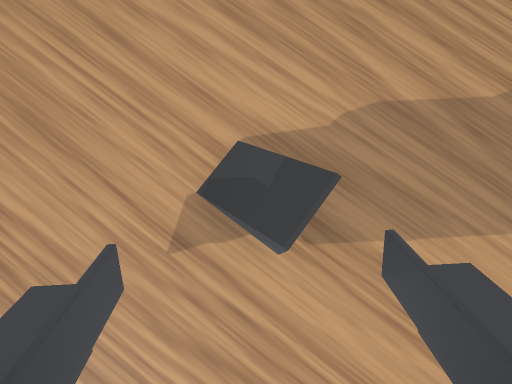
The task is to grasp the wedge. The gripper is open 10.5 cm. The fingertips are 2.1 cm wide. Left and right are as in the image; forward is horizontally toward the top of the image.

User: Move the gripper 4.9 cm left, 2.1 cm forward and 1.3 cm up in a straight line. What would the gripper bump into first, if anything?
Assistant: The wedge
